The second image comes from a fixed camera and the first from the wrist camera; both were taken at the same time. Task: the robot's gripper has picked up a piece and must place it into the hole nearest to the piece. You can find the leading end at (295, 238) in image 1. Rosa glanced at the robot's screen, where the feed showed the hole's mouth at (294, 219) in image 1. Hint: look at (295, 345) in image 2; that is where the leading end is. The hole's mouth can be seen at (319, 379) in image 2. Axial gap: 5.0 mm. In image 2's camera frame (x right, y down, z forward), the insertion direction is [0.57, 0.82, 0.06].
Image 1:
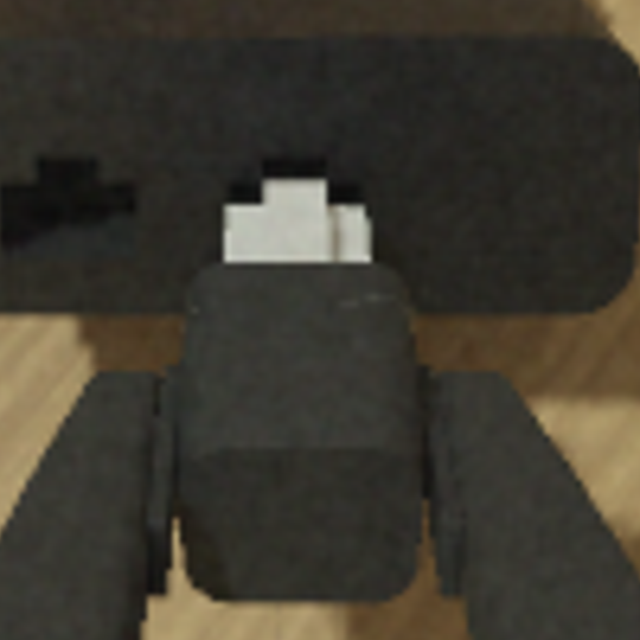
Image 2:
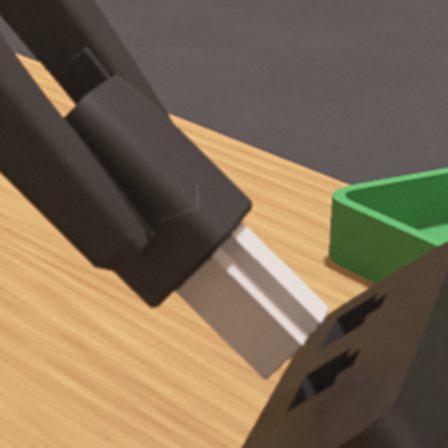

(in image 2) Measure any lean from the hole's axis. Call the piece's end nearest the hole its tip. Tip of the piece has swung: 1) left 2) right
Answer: 2
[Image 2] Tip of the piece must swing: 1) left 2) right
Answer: 1
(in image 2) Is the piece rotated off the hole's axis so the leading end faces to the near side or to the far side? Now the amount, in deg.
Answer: Near side, 4.8 degrees
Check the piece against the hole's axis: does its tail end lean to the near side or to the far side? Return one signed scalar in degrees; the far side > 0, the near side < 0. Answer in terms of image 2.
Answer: +4.8
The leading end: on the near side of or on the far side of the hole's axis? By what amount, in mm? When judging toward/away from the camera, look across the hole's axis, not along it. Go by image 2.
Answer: 0 mm
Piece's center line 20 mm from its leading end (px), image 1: (298, 372)
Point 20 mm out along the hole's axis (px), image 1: (299, 302)
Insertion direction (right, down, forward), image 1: [0.00, -0.30, 0.95]
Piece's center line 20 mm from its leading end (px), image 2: (175, 227)
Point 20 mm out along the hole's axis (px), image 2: (223, 243)
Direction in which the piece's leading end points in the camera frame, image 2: [0.71, 0.70, 0.00]
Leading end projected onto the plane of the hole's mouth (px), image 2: (319, 379)
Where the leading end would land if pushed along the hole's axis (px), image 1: (294, 220)
